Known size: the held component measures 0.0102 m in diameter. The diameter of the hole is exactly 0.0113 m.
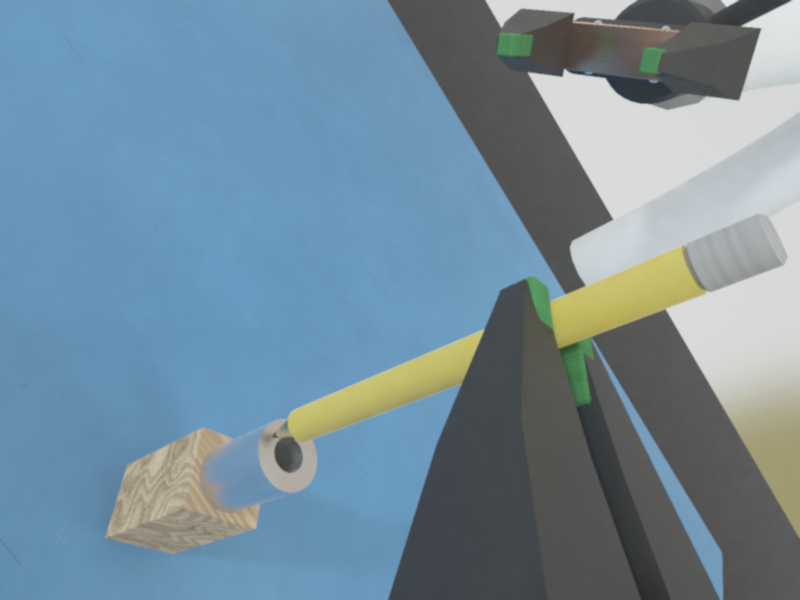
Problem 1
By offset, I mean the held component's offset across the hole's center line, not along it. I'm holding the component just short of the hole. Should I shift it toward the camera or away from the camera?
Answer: I should shift it away from the camera.
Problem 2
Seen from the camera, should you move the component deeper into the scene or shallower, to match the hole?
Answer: Deeper
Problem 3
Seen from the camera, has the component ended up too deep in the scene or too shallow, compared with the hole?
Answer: Too shallow
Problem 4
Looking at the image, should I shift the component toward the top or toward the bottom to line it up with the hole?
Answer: Shift it toward the bottom of the image.
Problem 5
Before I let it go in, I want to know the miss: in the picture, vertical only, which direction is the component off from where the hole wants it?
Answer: Up
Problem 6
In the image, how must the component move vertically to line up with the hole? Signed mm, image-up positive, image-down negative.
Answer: -7.1 mm
